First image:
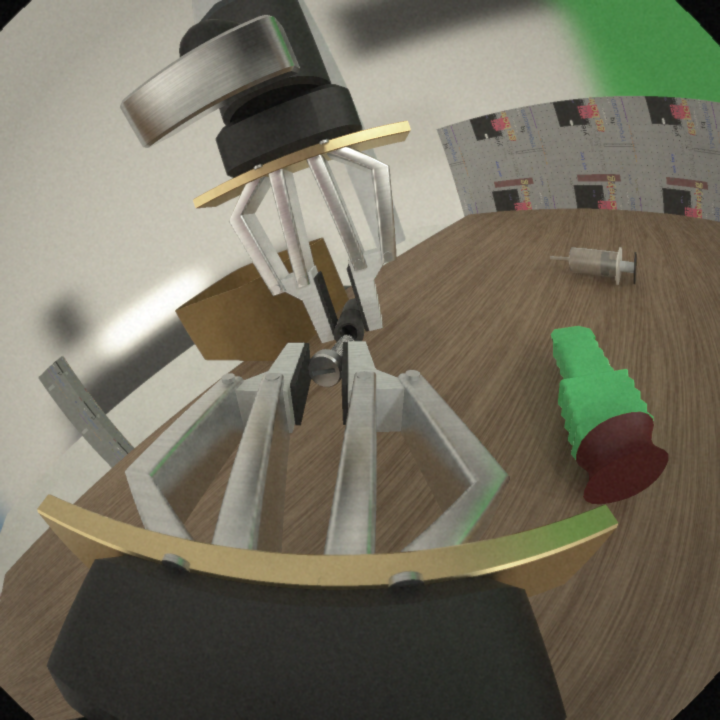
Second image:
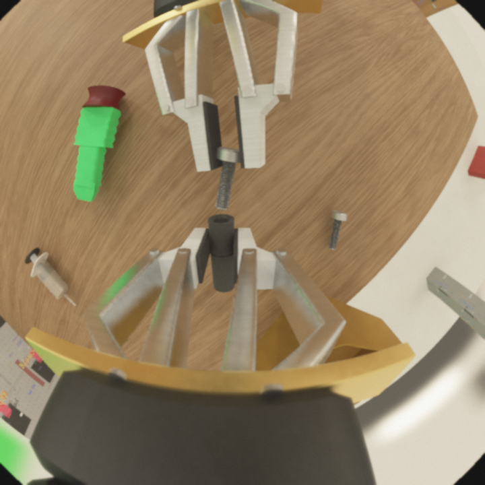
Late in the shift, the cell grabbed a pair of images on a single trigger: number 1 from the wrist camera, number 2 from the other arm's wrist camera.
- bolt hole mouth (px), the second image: [221, 218]
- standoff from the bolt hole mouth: 6.8 mm
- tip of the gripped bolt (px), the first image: [347, 342]
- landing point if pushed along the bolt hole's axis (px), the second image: [222, 217]
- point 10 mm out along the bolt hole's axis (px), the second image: [220, 202]
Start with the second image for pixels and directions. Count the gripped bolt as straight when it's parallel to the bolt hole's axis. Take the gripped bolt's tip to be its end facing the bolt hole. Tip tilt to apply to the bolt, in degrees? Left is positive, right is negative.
-10°
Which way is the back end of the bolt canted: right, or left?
It's canted right.
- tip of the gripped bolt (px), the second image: [221, 207]
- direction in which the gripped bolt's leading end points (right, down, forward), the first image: [0.26, -0.40, 0.88]
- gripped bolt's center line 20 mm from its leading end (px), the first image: [335, 357]
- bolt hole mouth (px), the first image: [348, 334]
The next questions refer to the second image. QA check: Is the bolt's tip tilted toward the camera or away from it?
The tip is tilted 4° away from the camera.
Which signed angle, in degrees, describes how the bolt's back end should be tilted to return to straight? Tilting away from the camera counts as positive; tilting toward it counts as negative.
+4°
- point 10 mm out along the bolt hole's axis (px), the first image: [346, 341]
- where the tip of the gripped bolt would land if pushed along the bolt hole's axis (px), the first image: [348, 337]
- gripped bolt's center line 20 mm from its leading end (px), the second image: [227, 174]
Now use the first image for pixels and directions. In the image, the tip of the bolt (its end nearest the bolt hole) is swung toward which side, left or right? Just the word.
right
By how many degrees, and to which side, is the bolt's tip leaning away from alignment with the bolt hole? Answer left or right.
11 degrees, right
